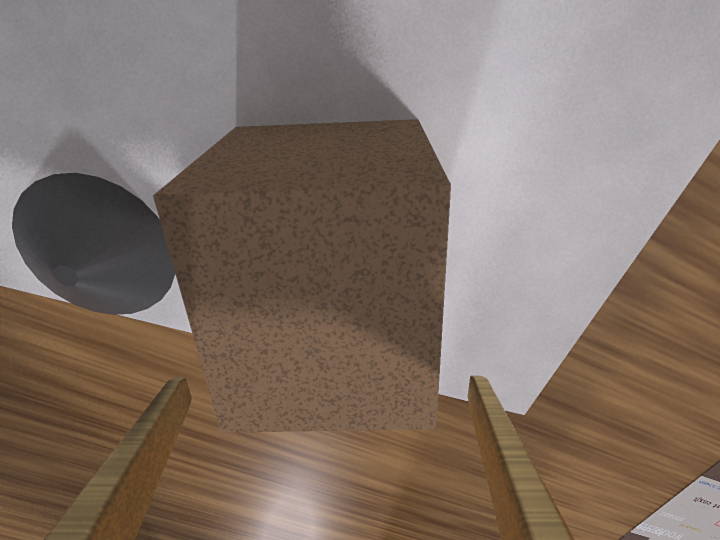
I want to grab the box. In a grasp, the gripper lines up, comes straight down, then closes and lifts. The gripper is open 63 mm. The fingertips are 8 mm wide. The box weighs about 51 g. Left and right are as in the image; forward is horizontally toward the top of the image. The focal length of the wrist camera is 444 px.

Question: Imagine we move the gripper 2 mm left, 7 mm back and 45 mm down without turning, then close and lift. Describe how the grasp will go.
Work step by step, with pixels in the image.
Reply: Open fingertips: (234, 302) and (430, 300)
Their height above the table: 18 mm
Way in: clear.
The fingers overlap it by 41 mm from their tips.
Width at the pads: 54 mm
Once gripped, the pads press on it head-on.
Weight: about 51 g
Center of mass: (327, 264), 20 mm horizontally from the middle of where it's gripped
The pads can hold that.
Answer: It's held firmly, and lifts cleanly.
